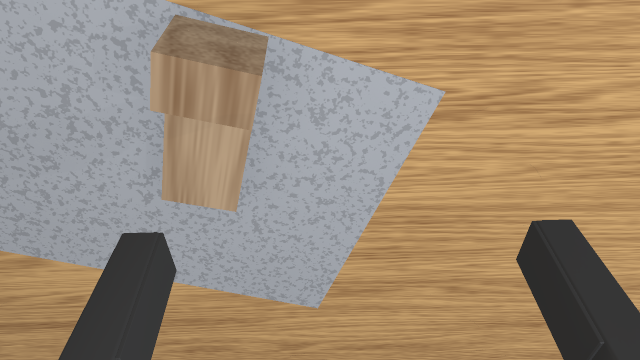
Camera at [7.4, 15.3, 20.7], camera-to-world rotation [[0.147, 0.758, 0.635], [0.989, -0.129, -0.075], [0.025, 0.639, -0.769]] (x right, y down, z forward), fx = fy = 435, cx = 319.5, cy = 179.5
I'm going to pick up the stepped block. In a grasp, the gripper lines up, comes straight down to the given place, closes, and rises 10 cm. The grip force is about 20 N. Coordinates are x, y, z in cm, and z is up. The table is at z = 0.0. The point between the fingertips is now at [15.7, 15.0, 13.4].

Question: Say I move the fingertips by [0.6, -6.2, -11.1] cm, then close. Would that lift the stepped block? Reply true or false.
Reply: true
